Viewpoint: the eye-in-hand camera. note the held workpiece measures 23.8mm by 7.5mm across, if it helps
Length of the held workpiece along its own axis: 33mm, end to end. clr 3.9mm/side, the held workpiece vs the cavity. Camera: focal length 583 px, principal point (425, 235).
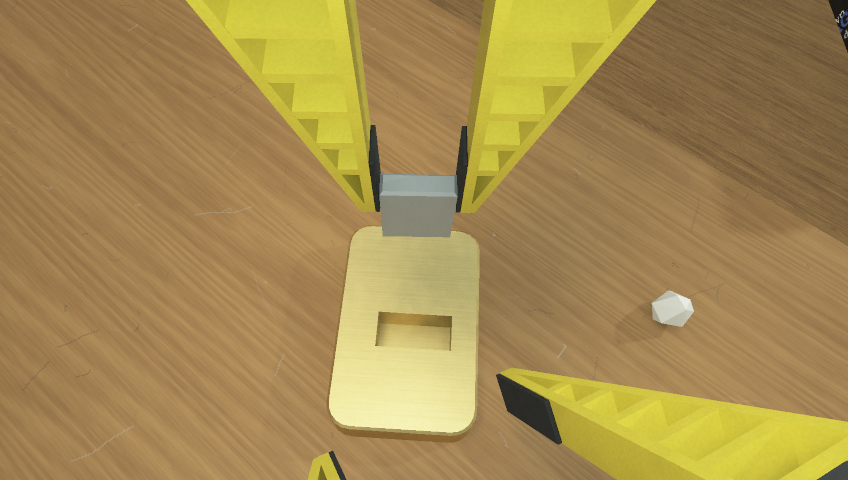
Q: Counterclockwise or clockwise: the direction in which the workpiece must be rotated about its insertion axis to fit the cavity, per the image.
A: clockwise

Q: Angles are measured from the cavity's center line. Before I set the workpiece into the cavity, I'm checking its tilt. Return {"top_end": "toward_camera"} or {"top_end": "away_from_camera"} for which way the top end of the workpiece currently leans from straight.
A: {"top_end": "toward_camera"}

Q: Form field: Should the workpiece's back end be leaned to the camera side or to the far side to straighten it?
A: The back end should be leaned 6° to the far side.

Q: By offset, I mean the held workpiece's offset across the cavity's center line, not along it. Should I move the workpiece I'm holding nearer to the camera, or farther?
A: I should move it nearer.

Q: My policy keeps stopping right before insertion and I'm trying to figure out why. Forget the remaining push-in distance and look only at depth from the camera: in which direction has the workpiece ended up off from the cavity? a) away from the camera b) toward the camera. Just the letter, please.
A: a

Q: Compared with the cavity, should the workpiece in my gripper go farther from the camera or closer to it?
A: It should go closer to the camera.
